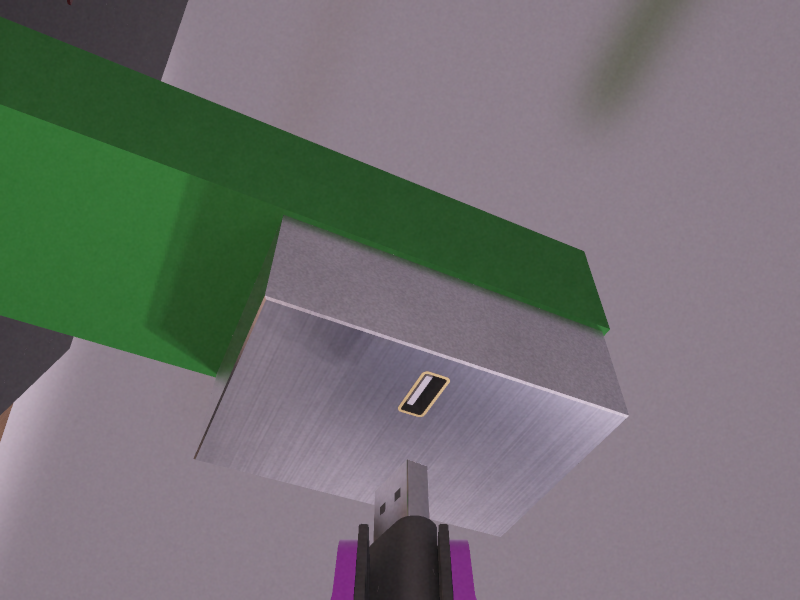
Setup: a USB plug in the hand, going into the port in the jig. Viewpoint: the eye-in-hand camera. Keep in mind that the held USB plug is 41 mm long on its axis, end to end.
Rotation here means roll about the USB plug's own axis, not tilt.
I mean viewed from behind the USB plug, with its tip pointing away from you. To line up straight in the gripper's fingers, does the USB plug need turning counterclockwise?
Yes
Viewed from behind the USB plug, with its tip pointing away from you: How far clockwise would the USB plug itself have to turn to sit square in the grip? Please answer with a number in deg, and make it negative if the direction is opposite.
-31
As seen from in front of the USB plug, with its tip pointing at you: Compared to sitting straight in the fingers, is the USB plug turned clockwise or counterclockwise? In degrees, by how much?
31 deg counterclockwise
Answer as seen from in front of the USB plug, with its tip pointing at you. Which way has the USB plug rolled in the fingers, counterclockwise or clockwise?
Counterclockwise
